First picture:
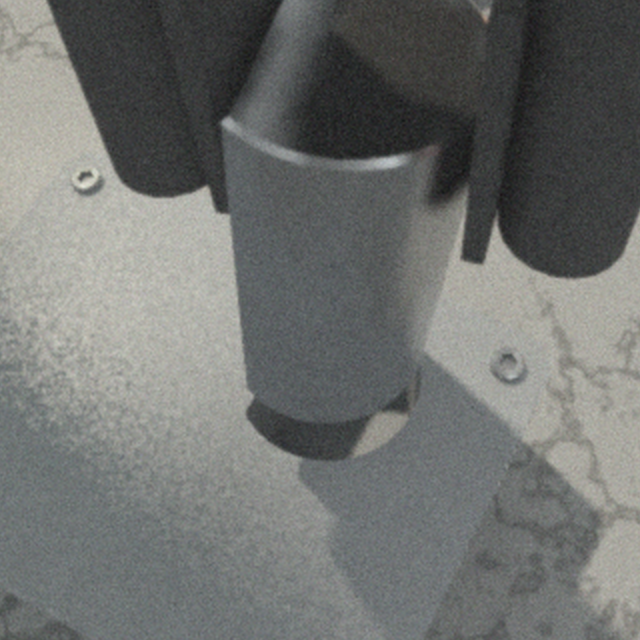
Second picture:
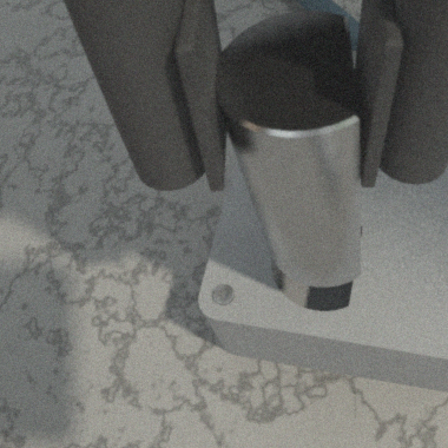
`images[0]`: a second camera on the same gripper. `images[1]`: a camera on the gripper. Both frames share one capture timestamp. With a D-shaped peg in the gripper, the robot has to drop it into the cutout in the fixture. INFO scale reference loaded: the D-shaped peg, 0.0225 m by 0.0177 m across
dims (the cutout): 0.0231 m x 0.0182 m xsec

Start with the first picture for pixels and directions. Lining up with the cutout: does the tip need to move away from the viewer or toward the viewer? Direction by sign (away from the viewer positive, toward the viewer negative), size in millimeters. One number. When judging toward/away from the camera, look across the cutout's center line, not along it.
0
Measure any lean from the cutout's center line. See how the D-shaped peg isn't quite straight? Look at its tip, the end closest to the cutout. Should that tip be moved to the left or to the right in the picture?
Right
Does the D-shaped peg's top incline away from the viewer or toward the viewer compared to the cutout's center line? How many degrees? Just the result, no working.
Toward, 1°
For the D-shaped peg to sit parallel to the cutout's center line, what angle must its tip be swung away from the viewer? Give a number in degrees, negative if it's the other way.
-1
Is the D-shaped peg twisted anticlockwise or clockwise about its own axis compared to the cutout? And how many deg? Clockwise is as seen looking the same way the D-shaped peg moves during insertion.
Anticlockwise, 12°
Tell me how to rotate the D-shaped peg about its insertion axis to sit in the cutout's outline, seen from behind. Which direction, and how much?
Clockwise, 12 degrees
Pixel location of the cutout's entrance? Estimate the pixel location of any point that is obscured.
[328, 374]
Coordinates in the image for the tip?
[325, 333]
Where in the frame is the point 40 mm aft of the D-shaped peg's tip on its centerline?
[343, 103]
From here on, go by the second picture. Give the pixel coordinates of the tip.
[324, 234]
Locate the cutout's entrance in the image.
[324, 260]
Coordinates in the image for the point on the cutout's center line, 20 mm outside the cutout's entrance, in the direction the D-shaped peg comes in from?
[323, 213]
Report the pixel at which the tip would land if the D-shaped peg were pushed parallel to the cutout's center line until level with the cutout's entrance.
[325, 259]
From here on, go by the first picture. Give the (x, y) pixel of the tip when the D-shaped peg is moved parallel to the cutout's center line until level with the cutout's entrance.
[327, 375]
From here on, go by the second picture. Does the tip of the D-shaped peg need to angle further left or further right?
Further left
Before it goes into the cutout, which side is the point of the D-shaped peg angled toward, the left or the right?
It's angled toward the right.
